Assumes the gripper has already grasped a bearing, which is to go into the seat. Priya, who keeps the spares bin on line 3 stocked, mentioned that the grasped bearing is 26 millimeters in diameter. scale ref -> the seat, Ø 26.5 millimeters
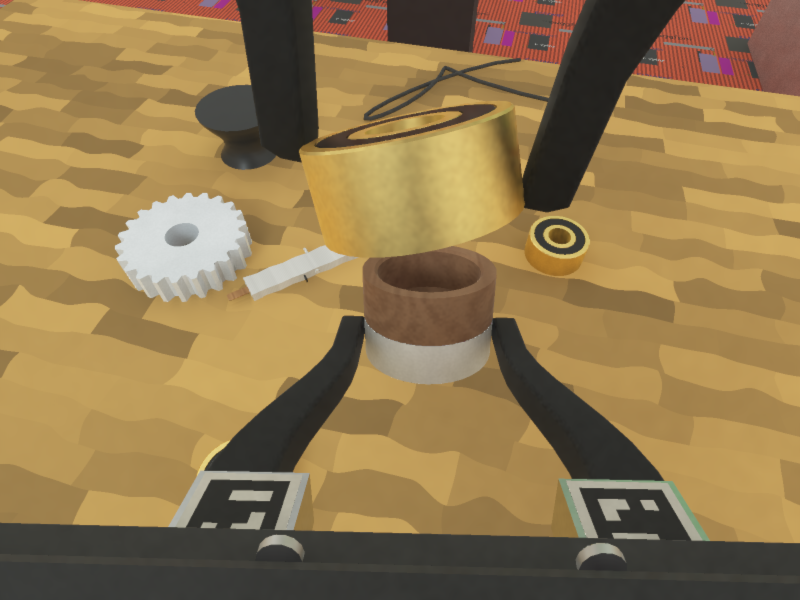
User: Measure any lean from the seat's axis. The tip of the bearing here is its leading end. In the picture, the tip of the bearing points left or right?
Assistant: right
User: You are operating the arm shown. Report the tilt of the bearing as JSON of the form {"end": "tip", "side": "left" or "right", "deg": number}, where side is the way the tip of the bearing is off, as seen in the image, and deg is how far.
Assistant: {"end": "tip", "side": "right", "deg": 11}
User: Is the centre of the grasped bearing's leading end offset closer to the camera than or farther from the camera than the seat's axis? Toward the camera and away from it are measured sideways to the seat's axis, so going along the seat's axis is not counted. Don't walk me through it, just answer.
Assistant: closer
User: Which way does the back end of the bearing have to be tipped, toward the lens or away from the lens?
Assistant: Toward the lens
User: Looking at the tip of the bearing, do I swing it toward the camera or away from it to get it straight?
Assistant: Away
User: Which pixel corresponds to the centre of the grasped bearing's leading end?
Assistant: x=422, y=217
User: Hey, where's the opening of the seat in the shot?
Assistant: x=429, y=267
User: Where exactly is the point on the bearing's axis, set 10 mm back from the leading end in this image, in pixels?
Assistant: x=407, y=139
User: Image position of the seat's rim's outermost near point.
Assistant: x=428, y=290
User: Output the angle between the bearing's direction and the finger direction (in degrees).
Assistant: 32
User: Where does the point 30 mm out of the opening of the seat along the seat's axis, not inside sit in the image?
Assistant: x=431, y=147
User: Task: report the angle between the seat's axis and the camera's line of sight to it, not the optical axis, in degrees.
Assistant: 66
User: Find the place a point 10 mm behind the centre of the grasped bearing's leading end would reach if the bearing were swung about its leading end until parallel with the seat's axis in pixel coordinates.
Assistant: x=423, y=138
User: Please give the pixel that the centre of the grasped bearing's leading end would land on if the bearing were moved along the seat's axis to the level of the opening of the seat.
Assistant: x=419, y=410
